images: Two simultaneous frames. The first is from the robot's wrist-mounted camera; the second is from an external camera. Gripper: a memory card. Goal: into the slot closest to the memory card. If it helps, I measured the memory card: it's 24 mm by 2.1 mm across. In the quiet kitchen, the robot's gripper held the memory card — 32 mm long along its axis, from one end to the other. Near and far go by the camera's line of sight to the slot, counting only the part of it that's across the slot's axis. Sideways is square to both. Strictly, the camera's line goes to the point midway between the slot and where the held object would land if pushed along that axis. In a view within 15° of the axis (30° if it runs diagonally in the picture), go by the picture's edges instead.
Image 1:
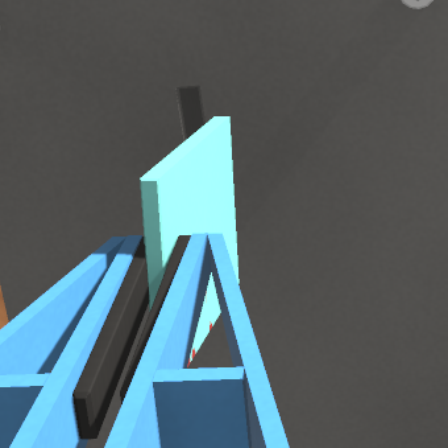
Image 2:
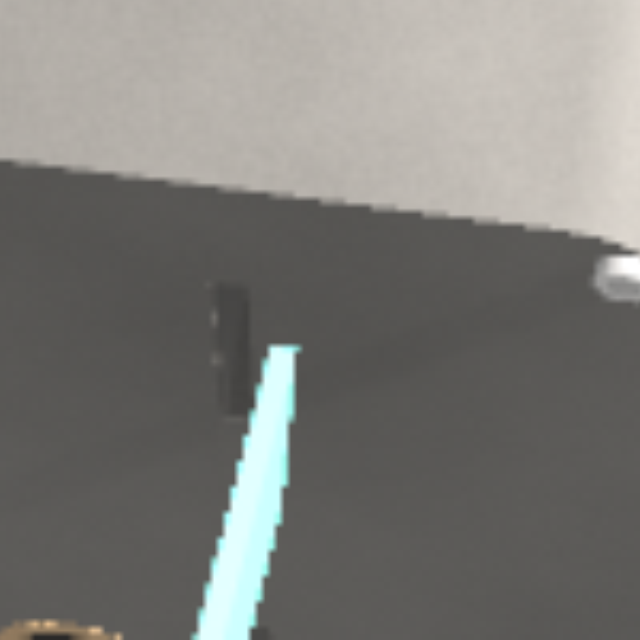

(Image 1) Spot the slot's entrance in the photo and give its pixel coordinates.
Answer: (200,170)

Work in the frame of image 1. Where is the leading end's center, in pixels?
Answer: (227,200)

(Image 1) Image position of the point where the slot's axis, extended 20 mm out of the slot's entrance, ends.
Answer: (170,232)

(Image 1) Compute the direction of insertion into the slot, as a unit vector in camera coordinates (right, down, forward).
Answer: [0.01, -0.30, 0.95]

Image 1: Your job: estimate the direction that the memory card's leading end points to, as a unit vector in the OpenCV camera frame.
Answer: [0.09, -0.18, 0.98]

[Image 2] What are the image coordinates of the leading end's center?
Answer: (276,425)

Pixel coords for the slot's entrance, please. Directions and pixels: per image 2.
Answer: (235,355)

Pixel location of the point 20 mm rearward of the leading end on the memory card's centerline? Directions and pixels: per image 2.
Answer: (225,630)

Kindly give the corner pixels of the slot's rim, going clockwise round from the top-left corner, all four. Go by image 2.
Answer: (214,284), (246,288), (255,423), (224,419)

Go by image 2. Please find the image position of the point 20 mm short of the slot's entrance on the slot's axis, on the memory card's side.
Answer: (198,575)

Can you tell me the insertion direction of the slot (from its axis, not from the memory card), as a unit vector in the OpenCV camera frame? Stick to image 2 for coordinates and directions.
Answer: [0.16, -0.75, 0.64]

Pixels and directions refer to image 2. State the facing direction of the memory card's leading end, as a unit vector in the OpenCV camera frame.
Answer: [0.23, -0.66, 0.72]

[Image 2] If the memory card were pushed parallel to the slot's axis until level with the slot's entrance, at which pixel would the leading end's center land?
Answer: (284,377)

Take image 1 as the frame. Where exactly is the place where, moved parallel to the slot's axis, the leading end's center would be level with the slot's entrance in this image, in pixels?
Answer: (232,187)

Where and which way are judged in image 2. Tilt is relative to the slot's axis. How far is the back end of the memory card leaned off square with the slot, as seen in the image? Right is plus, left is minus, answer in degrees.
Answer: -4°

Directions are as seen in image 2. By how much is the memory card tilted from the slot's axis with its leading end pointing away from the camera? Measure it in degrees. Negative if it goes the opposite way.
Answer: 7

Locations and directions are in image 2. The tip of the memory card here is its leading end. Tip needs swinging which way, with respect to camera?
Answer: Toward the camera.

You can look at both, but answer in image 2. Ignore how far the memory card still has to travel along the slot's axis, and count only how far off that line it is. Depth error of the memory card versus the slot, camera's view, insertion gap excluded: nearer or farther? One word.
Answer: farther

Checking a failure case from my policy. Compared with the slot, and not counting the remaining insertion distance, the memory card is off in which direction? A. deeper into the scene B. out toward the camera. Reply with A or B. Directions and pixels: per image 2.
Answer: A

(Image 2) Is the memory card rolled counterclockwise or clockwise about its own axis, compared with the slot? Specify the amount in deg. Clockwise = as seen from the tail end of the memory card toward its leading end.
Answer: clockwise, 3 degrees

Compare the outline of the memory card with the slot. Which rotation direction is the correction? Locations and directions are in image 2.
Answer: Counterclockwise

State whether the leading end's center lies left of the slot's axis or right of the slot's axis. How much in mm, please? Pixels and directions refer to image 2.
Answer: right, 4.5 mm

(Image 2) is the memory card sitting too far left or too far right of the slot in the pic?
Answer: too far right

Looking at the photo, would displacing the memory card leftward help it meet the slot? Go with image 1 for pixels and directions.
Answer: Yes
